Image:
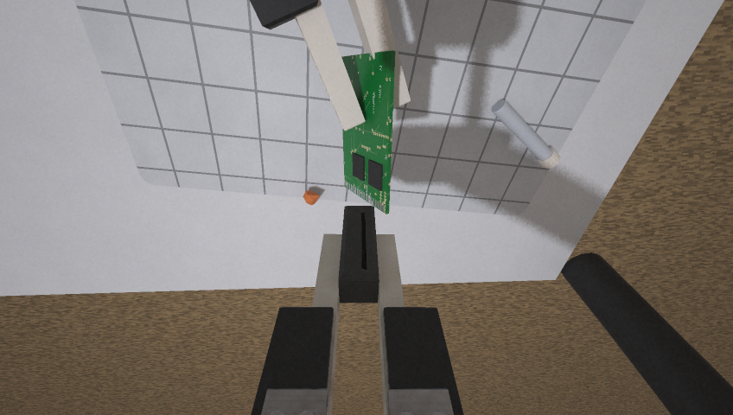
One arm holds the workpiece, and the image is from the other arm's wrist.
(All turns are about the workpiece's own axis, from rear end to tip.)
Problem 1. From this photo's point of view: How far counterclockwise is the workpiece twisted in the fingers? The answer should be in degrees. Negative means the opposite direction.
21

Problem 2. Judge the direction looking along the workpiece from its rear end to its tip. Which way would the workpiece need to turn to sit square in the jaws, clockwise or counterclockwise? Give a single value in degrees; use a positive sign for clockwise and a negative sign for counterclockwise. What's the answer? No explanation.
21

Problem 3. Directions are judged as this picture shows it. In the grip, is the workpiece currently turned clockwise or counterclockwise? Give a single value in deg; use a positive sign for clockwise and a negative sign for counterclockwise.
-21
